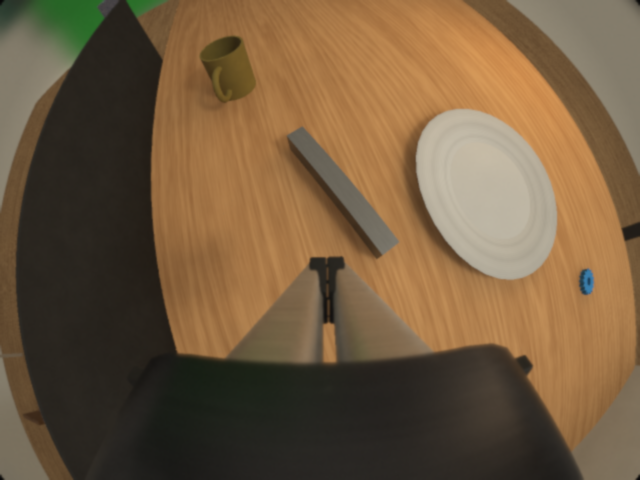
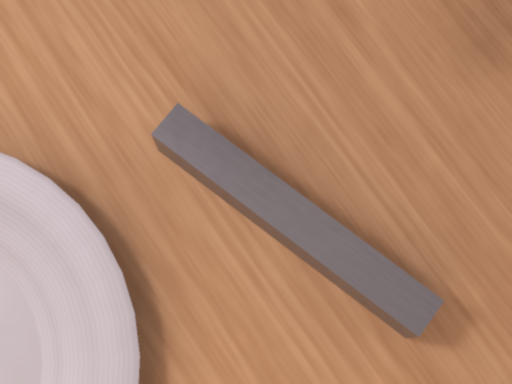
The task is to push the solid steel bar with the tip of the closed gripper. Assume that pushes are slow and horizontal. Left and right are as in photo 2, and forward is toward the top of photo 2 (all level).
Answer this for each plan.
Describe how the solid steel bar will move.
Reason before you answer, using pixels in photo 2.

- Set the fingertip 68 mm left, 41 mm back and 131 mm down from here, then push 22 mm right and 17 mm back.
Center of mass: [292, 220]
Path: [143, 108] to [180, 135]
The line of the push goes through the center of mass.
That leaves almost no lever to turn it.
Answer: It slides along with almost no turn.
